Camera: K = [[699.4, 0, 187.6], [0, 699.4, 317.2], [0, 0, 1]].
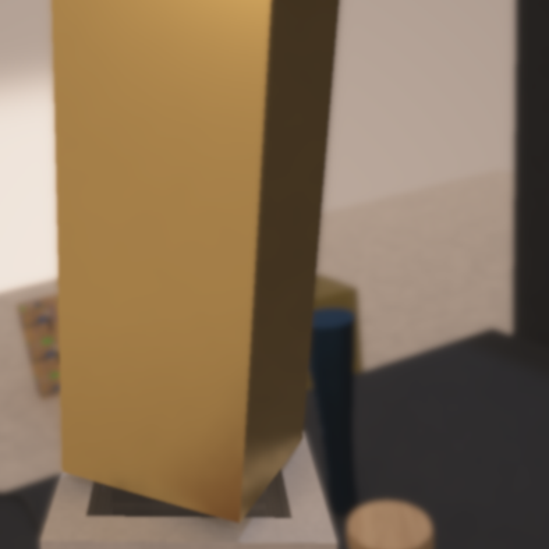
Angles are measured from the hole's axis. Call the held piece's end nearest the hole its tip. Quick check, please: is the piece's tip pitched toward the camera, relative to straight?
Yes
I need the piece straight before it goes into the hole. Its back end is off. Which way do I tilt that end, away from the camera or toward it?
Toward the camera.
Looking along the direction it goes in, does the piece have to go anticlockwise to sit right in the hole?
Yes
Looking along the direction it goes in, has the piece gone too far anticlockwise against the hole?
No
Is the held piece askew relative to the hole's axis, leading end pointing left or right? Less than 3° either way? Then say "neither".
neither
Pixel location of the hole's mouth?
(189, 461)
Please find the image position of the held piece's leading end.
(189, 454)
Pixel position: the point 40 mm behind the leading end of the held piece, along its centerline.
(202, 87)
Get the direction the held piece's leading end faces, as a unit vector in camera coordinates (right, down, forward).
[-0.03, 0.96, 0.28]
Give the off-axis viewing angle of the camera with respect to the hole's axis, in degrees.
57.9°
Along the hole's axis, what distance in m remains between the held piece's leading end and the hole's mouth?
0.0010 m
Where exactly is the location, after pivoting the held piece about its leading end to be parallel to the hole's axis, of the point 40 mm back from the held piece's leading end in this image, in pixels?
(192, 86)
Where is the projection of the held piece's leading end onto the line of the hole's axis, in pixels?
(189, 453)
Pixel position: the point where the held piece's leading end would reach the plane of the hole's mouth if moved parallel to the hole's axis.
(189, 461)
